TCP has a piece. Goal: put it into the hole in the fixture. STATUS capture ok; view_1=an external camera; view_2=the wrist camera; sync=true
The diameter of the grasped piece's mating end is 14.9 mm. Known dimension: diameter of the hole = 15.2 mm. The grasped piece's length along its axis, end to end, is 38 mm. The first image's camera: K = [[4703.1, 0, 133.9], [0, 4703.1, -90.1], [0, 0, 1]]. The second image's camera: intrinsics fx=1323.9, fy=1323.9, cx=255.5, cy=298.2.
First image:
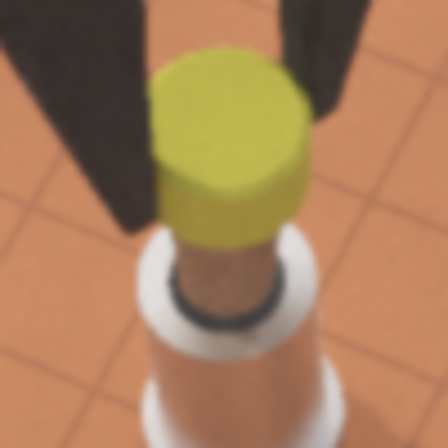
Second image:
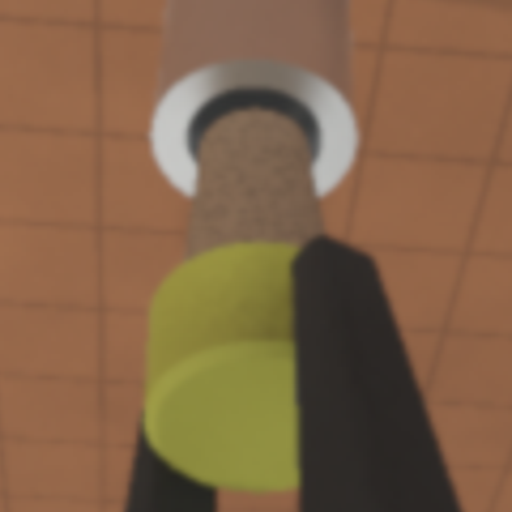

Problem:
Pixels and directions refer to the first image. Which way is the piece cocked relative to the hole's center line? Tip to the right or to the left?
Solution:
left

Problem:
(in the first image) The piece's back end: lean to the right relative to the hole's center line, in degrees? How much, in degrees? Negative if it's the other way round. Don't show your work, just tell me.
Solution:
3

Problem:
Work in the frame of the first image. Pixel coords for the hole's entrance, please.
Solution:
(226, 280)

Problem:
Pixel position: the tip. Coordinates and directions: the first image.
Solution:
(226, 273)

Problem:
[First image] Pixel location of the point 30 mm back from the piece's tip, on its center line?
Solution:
(224, 154)

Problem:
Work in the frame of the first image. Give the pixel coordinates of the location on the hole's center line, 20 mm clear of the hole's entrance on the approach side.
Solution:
(217, 206)

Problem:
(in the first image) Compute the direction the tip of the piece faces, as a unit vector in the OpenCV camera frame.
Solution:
[0.02, 0.54, 0.84]

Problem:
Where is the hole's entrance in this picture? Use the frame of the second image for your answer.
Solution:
(254, 140)

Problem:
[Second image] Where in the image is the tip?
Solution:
(254, 153)

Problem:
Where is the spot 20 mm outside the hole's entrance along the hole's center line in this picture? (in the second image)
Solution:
(250, 273)

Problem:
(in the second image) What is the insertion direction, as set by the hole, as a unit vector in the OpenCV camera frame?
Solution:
[0.02, -0.74, 0.67]

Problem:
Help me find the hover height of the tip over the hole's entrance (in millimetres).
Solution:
2 mm

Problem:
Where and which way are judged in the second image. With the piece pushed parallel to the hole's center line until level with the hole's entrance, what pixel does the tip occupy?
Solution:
(254, 141)

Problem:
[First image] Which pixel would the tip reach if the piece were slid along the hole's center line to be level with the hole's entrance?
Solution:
(227, 280)
